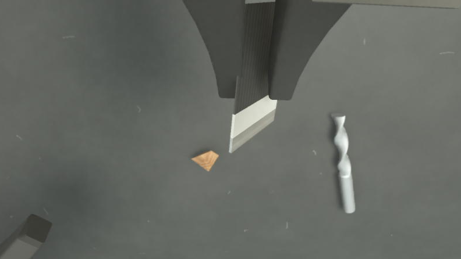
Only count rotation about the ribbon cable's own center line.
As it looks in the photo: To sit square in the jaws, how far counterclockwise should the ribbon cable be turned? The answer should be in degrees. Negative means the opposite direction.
29
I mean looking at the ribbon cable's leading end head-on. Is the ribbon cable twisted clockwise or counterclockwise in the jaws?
counterclockwise
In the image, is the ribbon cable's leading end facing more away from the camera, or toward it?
away
